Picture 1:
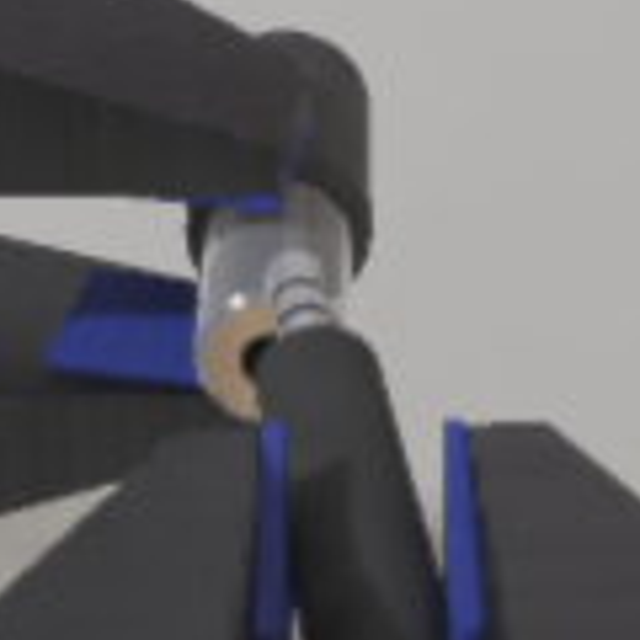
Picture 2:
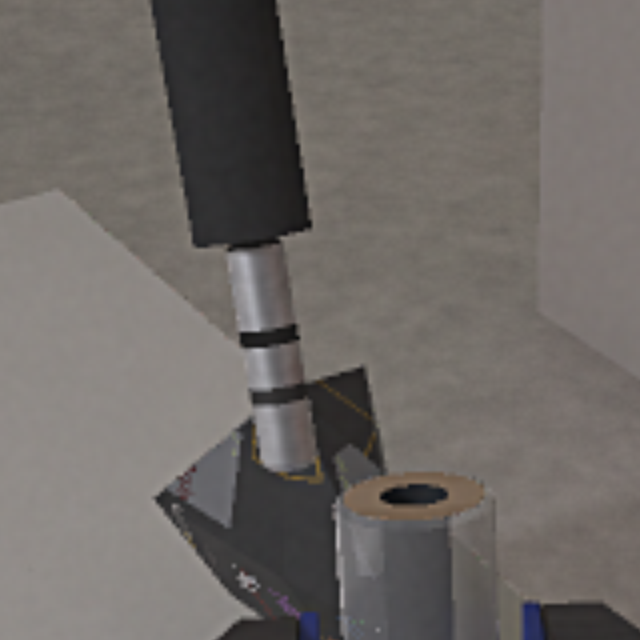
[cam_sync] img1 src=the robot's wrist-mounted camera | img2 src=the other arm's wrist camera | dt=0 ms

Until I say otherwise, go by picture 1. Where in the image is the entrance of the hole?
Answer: (272, 361)

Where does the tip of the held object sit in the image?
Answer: (293, 273)

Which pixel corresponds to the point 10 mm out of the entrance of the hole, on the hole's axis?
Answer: (267, 452)

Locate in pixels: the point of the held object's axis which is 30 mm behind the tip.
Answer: (353, 532)

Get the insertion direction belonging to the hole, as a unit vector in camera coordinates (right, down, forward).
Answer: [0.01, -0.58, 0.81]

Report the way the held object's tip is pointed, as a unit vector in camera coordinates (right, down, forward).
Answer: [-0.11, -0.50, 0.86]

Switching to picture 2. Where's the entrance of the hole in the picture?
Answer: (414, 495)

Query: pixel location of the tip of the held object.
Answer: (291, 467)

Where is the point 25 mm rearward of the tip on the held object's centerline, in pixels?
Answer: (220, 43)

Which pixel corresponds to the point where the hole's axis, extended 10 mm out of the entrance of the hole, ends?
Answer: (406, 335)

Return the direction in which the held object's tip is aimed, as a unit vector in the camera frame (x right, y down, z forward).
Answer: [0.15, 0.94, 0.29]

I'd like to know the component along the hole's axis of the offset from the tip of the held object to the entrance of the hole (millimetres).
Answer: 2 mm

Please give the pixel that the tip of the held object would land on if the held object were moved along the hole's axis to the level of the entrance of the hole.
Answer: (293, 495)

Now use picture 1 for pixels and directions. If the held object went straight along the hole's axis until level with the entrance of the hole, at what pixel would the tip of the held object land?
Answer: (293, 258)

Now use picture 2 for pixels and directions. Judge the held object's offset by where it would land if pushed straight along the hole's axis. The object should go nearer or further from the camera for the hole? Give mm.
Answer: Nearer, 2 mm.

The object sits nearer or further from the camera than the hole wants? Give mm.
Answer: Further, 2 mm.

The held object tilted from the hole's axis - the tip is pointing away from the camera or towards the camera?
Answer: Towards

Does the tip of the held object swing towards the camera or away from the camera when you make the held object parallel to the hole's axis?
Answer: Away

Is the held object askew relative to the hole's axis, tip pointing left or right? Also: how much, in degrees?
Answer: Right, 5°

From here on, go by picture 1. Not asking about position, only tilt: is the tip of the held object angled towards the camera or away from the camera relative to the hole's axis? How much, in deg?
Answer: Away, 6°

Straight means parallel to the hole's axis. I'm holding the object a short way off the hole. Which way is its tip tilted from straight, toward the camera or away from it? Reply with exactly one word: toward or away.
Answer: away
